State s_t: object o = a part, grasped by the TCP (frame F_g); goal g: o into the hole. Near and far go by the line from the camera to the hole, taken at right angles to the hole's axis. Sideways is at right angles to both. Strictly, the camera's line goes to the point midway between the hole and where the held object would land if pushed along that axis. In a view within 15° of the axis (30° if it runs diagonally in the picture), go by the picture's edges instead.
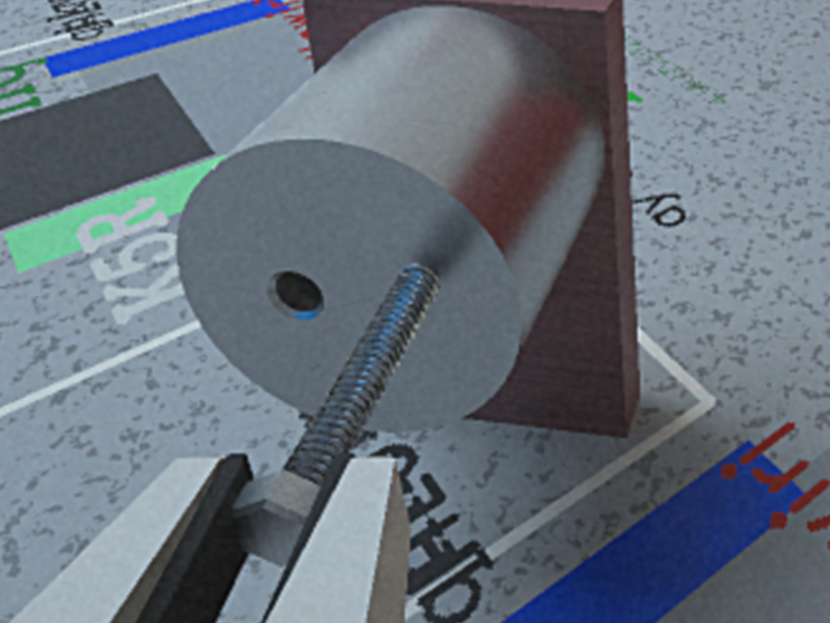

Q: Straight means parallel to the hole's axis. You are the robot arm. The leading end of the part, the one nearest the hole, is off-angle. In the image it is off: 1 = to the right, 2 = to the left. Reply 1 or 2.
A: 2

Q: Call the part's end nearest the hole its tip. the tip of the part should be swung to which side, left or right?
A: right

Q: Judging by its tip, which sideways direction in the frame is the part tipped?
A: Left

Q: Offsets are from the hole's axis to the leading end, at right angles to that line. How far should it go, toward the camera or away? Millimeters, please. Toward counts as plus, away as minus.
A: -17 mm

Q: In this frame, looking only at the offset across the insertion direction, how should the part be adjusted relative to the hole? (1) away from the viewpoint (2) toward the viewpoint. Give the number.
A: 1

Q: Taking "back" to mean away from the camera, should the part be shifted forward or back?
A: back

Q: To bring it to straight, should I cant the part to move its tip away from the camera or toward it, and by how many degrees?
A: Tip away from the camera, 2.2°

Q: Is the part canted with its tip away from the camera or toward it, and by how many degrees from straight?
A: Tip toward the camera, 2.2°

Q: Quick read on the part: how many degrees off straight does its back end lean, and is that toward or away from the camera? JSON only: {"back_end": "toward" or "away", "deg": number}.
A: {"back_end": "away", "deg": 2.2}

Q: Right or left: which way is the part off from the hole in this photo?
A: It's off to the right.

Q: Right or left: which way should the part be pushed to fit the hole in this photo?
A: It should be pushed to the left.

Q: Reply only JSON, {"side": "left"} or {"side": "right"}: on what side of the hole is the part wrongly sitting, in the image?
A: {"side": "right"}
